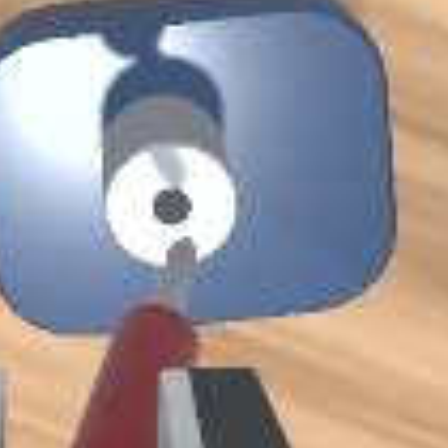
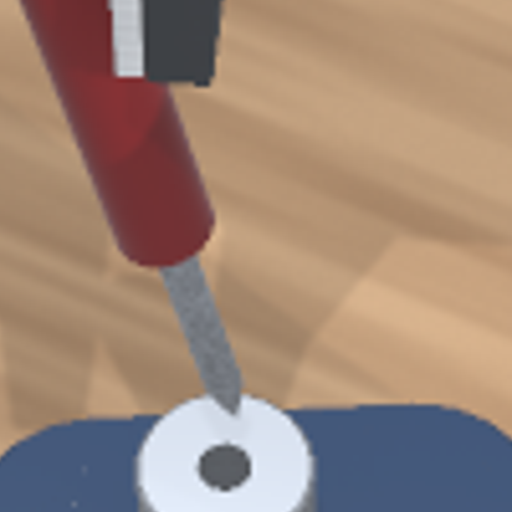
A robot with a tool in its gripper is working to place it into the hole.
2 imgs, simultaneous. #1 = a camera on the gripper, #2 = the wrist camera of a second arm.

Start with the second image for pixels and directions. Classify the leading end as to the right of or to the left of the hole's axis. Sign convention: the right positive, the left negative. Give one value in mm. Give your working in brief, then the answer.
Leading end at (235, 415), hole at (224, 467)
Gap along the axis ≈ 7.6 mm
Pushed straight in, it lands at (238, 468)
Its miss has a component of 13.7 px to the right
Scale that way ≈ 13.33 px/mm
Offset = 13.7 / 13.33 = 1.0 mm
So: 1.0
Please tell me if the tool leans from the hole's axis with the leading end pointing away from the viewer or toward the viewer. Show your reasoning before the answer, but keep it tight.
Leading end at (235, 415)
30 mm back along its center line: (142, 168)
If it were straight, that would be at (222, 176)
The difference has a component of 17.6 px away from the viewer
At about 12.55 px/mm, that's 17.6 / 12.55 = 1.4 mm
Its rear end leans asin(1.4 / 30) = 3° that way, so its leading end points toward the viewer
So: Toward
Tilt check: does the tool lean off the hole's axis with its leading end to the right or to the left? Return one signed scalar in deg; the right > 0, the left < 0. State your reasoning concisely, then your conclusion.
Leading end at (235, 415)
30 mm back along its center line: (142, 168)
If it were straight, that would be at (222, 176)
The difference has a component of 79.2 px to the left
At about 15.21 px/mm, that's 79.2 / 15.21 = 5.2 mm
Its rear end leans asin(5.2 / 30) = 10° that way, so its leading end points to the right
So: 10
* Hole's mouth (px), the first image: (171, 206)
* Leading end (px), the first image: (187, 236)
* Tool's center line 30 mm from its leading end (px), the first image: (144, 382)
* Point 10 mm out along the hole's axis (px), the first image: (178, 246)
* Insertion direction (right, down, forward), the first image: [0.02, -0.27, 0.96]
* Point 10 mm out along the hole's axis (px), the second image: (220, 397)
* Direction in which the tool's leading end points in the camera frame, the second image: [0.21, 0.48, 0.85]
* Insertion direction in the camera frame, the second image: [0.03, 0.45, 0.89]
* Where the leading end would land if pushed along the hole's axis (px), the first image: (181, 206)
